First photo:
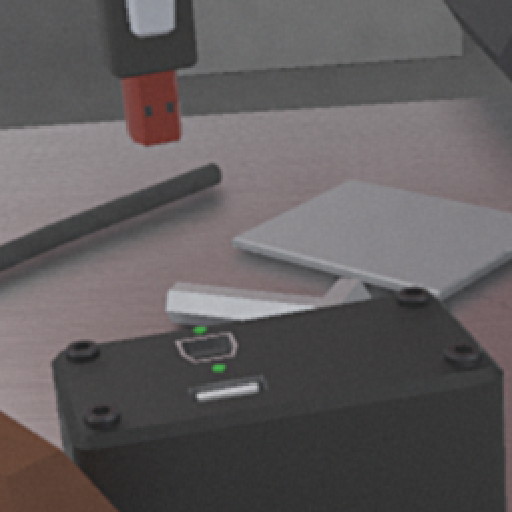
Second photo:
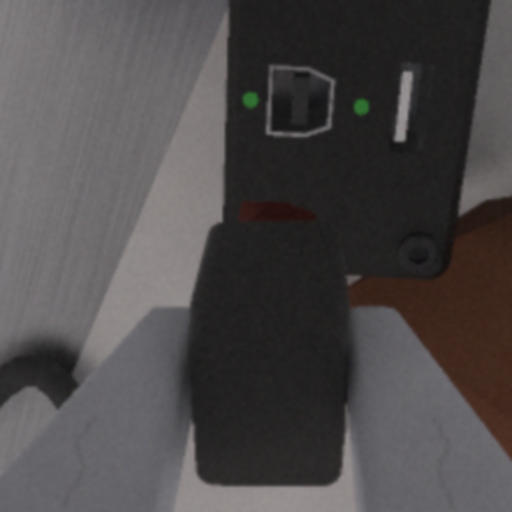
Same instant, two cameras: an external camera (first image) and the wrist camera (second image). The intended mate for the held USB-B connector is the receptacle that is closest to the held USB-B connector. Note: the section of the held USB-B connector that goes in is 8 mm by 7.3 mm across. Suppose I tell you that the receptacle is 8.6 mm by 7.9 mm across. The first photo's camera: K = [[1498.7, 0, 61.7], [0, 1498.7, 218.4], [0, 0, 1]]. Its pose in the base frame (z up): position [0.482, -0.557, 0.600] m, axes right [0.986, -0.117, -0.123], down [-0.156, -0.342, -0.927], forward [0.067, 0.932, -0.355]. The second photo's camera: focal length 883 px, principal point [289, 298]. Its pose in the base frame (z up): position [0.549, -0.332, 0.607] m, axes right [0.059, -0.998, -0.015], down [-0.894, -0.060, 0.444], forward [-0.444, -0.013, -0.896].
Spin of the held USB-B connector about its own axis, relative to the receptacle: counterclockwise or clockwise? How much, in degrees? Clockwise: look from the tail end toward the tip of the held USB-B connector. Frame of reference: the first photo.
counterclockwise, 4°
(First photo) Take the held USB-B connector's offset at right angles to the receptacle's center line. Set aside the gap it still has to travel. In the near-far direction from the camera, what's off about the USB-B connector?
It's too far from the camera.
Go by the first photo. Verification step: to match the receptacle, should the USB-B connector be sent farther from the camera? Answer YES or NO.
NO
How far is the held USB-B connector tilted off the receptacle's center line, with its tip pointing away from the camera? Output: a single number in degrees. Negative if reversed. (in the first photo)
0
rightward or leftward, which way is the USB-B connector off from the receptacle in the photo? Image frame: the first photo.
leftward
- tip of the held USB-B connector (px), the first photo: [157, 137]
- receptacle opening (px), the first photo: [208, 348]
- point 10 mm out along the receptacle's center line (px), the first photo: [203, 294]
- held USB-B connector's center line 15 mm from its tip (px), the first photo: [147, 46]
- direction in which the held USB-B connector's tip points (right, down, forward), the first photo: [0.12, 0.93, 0.36]
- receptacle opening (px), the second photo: [300, 102]
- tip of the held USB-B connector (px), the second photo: [279, 238]
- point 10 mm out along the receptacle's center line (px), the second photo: [300, 121]
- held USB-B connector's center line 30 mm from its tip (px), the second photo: [268, 403]
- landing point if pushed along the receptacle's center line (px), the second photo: [286, 134]
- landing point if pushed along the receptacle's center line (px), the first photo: [179, 348]
